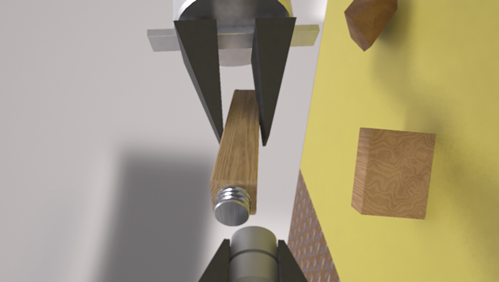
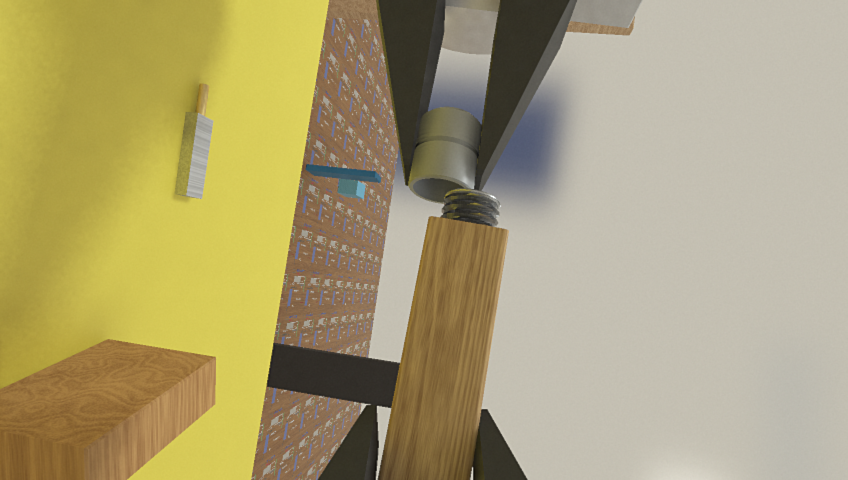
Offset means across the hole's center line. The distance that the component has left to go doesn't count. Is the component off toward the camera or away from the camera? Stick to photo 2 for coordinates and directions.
toward the camera

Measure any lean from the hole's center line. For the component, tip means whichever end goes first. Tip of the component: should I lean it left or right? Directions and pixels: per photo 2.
Left.

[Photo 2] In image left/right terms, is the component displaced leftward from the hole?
No

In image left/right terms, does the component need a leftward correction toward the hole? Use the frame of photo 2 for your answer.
Yes

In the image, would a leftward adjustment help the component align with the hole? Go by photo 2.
Yes

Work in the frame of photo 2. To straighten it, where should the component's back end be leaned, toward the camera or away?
It should be leaned toward the camera.

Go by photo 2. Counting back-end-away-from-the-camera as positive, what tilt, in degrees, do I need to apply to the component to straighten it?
-2 degrees
